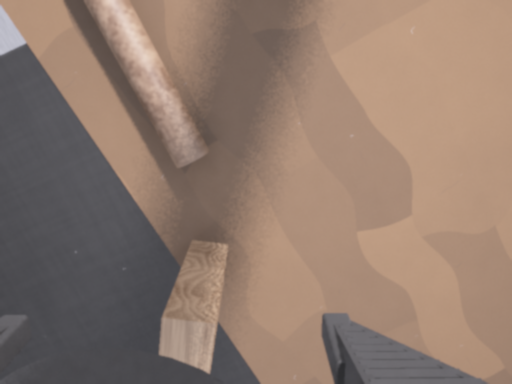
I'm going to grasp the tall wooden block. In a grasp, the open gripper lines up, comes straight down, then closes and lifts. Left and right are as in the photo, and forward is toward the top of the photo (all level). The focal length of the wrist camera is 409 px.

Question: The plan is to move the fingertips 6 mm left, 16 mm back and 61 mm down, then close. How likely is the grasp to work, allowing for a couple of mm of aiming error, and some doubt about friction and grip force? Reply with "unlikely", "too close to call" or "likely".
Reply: too close to call

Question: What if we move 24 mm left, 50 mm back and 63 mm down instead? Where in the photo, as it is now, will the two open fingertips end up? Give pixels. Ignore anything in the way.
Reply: (62, 341) and (251, 339)
